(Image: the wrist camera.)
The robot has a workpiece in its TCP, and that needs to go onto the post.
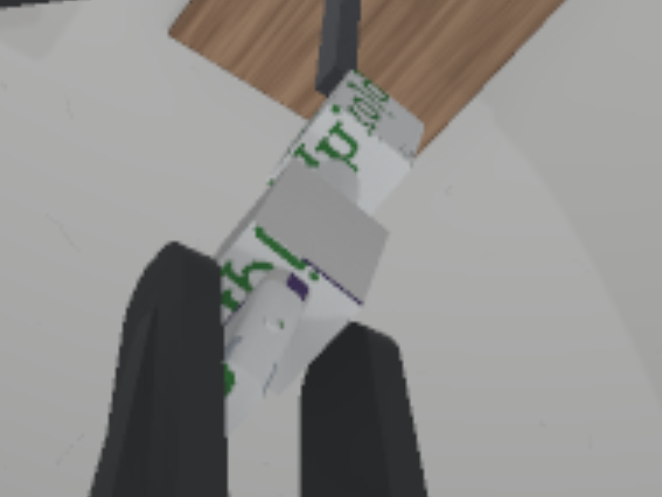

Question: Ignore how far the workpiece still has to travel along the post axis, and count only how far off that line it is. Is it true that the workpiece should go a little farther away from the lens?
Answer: No
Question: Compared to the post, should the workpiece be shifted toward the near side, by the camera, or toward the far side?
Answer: Toward the near side, 1.4 mm.
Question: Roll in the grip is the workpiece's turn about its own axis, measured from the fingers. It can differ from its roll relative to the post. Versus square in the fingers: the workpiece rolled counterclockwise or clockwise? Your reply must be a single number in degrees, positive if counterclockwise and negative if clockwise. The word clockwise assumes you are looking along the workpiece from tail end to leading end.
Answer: -3
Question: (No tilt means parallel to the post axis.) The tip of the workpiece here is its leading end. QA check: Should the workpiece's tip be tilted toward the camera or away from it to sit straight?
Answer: The tip should be tilted 17° toward the camera.
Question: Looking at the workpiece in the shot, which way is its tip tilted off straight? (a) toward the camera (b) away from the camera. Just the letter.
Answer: b
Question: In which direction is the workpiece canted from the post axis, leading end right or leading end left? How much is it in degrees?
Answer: right, 8°
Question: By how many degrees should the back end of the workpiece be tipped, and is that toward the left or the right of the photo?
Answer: 8°, toward the right.
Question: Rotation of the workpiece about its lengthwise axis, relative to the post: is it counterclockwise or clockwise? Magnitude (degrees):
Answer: 0°
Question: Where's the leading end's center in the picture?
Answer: (358, 134)
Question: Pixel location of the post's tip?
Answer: (335, 84)
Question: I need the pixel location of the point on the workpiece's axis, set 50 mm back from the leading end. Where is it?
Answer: (285, 275)
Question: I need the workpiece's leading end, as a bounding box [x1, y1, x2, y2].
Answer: [291, 66, 427, 199]
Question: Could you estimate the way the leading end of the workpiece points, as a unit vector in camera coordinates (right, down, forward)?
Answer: [0.23, -0.30, 0.92]
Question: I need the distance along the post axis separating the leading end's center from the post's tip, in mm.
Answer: 10.6 mm
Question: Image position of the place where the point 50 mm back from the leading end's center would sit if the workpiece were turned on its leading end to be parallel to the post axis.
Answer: (341, 386)
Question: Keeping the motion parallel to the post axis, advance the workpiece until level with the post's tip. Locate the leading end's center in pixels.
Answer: (361, 94)
